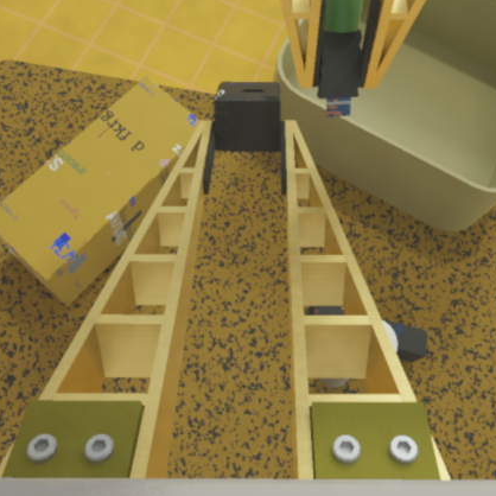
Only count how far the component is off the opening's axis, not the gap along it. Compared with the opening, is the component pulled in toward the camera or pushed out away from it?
Pulled in
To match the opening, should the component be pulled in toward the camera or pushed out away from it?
Pushed out
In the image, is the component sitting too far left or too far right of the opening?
Right
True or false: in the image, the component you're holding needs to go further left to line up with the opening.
True
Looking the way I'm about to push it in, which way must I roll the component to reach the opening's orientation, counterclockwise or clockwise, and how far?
Clockwise, 12°.
